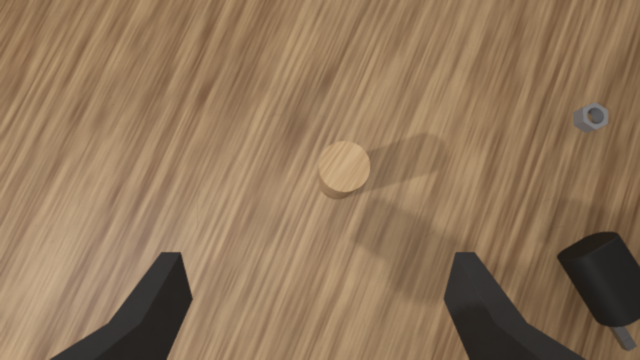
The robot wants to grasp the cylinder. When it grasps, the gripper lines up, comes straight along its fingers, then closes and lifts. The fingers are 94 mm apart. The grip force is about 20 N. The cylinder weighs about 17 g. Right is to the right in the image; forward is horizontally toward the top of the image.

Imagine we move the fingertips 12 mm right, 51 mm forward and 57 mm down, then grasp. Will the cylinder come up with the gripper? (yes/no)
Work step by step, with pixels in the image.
Open fingertips: (255, 164) and (425, 164)
Their height above the table: 34 mm
Way in: clear.
The fingers overlap it by 32 mm from their tips.
Width at the pads: 23 mm
Once gripped, the pads press on it head-on.
Weight: about 17 g
Center of mass: (340, 175)
The pads can hold that.
Answer: yes

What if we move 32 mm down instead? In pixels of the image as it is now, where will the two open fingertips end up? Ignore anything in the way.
(215, 264) and (420, 264)

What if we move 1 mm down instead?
(188, 276) and (447, 276)
